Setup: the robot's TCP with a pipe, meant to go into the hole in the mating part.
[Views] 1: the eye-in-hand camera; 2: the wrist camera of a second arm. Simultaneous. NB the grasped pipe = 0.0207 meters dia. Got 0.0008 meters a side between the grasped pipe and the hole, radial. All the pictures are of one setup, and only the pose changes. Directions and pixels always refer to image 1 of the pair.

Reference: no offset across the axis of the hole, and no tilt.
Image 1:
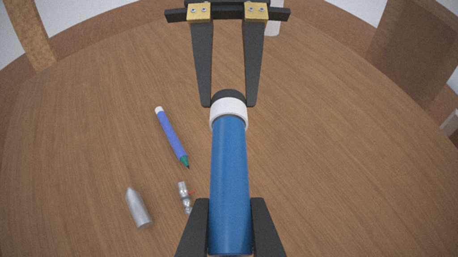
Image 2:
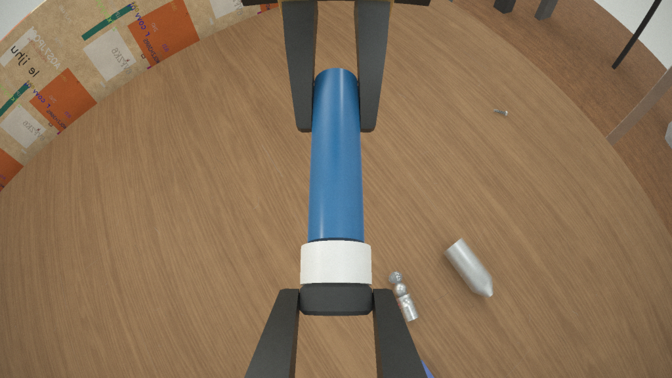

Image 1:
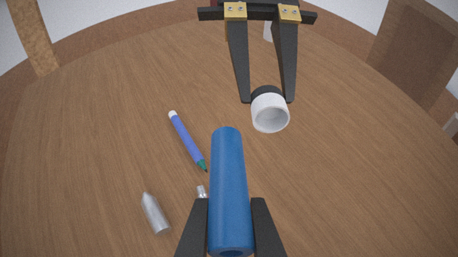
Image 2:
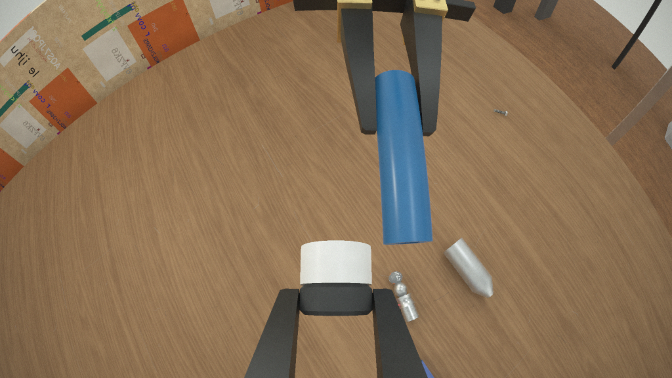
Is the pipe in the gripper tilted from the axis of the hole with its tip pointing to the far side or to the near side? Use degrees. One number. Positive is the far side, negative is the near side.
+9
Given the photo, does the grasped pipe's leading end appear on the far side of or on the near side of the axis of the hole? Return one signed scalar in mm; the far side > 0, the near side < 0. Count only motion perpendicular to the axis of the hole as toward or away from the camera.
+8.3

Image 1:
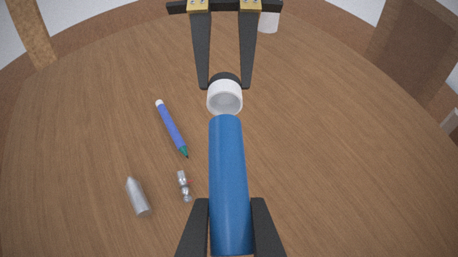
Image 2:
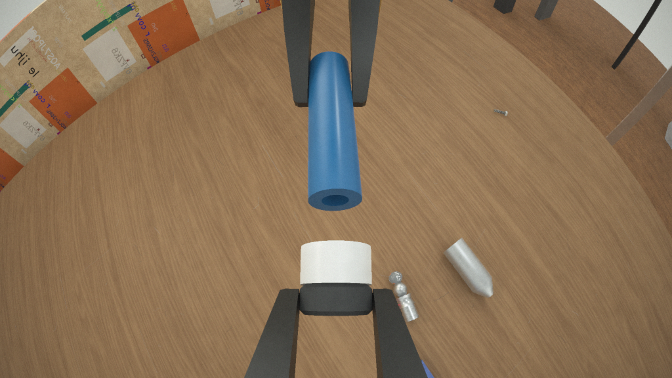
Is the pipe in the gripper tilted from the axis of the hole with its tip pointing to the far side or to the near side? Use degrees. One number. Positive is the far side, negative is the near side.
-3
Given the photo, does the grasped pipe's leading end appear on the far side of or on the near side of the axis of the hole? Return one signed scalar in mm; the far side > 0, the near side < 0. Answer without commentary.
-0.1

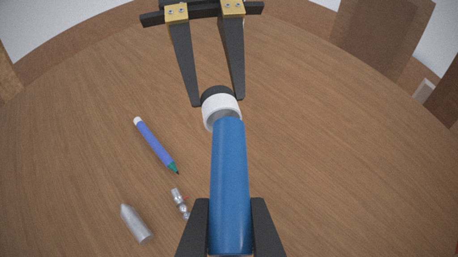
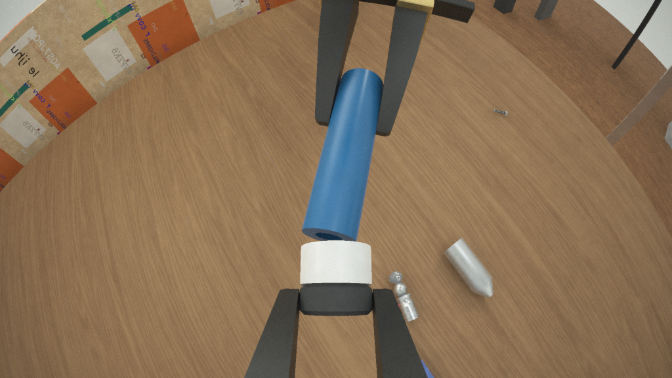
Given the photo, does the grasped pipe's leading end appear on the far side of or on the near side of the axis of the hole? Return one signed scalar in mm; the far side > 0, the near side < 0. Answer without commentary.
+2.0

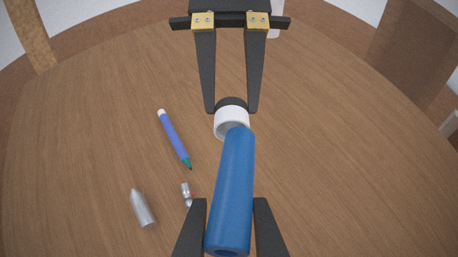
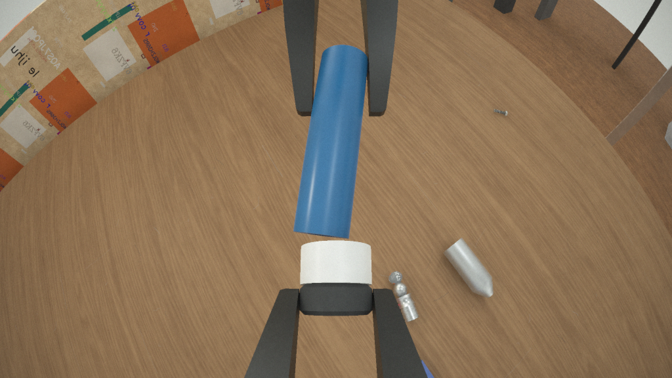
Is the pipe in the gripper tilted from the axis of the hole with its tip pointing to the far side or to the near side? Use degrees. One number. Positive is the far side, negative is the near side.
+12
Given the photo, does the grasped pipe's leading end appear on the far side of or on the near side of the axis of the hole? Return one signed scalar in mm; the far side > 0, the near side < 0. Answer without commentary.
+1.3
